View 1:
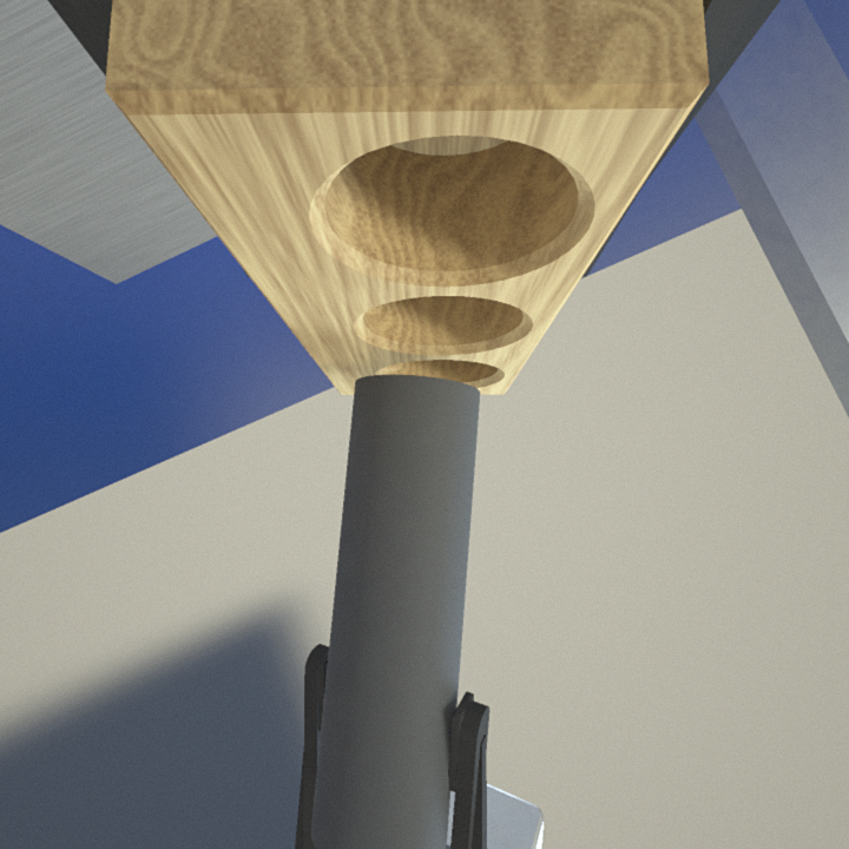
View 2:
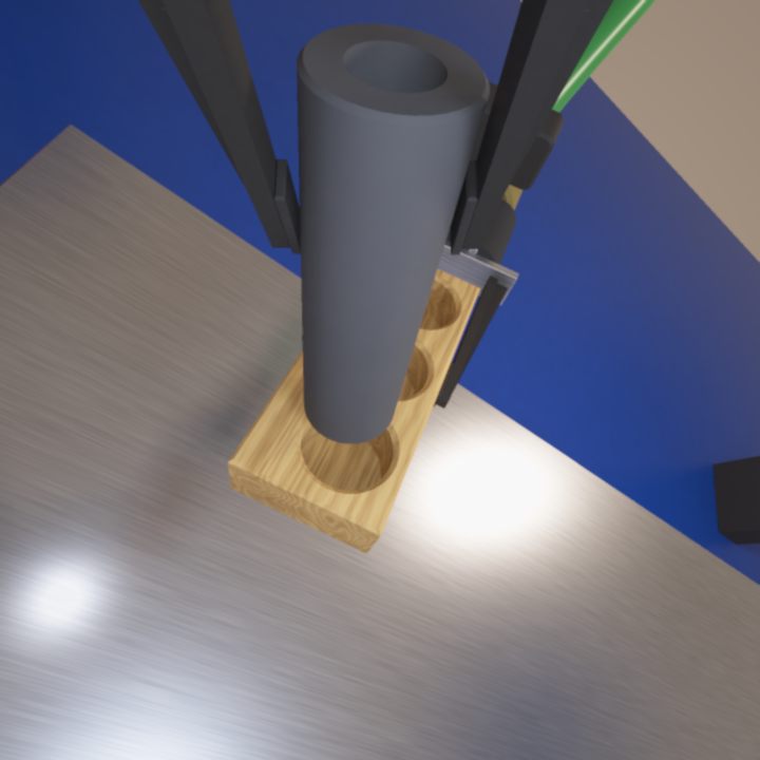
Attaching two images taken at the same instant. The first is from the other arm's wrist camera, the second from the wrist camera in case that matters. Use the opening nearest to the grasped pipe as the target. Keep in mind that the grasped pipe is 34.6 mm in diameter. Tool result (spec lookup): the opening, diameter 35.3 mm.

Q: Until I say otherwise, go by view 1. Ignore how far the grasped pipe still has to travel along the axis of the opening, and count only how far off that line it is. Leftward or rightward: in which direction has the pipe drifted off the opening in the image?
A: Leftward
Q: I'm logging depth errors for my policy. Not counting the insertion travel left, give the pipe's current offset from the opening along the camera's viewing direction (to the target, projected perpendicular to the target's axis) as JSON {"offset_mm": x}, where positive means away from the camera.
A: {"offset_mm": -12.6}
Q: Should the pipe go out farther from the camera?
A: Yes
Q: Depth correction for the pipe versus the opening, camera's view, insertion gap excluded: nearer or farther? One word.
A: farther
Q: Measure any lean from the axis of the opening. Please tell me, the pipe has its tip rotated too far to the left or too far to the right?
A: Too far to the right.
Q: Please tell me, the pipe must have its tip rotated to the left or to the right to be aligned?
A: To the left.
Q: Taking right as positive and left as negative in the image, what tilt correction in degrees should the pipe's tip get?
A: -5°
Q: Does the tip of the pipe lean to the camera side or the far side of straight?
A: It leans to the camera side, by 2°.
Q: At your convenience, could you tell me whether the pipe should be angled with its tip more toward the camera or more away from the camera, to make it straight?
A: Away
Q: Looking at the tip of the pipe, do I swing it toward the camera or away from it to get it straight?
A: Away
